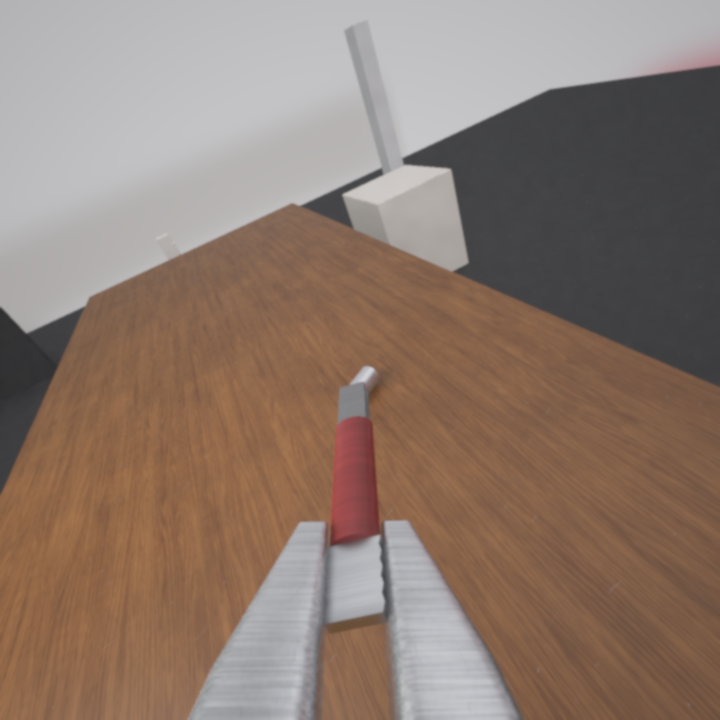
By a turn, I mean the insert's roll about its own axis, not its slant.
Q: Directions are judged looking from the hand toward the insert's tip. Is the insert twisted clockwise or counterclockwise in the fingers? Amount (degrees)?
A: 19° counterclockwise
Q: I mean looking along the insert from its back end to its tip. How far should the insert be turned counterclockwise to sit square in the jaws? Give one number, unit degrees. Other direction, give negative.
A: -19
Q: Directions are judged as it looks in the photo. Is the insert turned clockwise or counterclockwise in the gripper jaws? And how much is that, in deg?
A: 19° counterclockwise
